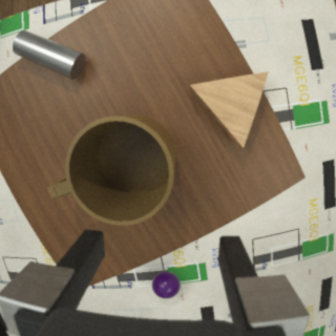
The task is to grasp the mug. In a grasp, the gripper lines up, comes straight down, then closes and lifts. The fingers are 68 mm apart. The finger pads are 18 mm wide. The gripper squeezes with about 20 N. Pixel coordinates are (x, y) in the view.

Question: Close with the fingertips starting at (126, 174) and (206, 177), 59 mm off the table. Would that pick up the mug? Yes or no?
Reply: Yes
